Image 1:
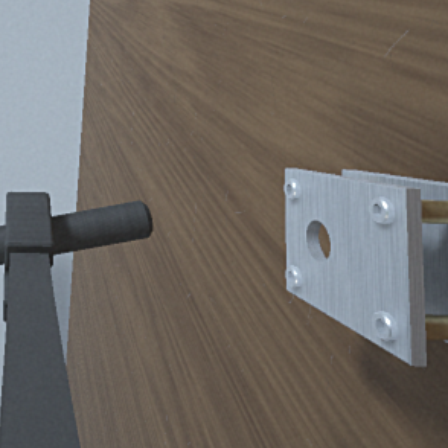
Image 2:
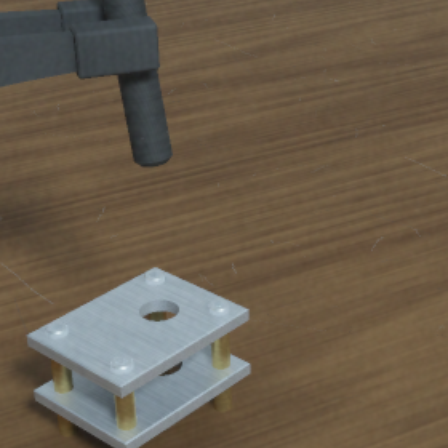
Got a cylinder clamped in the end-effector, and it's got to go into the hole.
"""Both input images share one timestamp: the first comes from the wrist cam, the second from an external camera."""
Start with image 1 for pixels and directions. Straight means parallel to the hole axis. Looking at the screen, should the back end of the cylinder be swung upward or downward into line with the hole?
upward

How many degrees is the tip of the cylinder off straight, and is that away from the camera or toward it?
4°, toward the camera

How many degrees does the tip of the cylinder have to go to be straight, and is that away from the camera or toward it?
4°, away from the camera

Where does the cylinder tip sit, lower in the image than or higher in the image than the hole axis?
Higher

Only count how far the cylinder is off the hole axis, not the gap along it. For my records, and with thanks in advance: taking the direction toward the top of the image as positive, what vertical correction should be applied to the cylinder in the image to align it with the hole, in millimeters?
-5 mm

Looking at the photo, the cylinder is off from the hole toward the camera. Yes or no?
Yes

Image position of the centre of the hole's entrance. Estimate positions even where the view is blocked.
(317, 241)

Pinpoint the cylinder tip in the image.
(149, 217)

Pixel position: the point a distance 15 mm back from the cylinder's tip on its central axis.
(90, 228)

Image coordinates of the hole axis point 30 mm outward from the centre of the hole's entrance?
(203, 239)

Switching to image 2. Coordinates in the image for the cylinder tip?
(154, 163)

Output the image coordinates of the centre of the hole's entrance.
(159, 310)

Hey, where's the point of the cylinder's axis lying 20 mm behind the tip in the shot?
(138, 81)

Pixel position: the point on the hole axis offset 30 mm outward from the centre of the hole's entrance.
(152, 208)

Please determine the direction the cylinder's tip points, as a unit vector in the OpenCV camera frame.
[0.15, 0.93, 0.33]

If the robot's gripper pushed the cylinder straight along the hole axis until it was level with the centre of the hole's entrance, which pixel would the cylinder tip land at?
(164, 323)

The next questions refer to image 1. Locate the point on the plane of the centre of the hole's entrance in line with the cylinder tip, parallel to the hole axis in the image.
(325, 221)
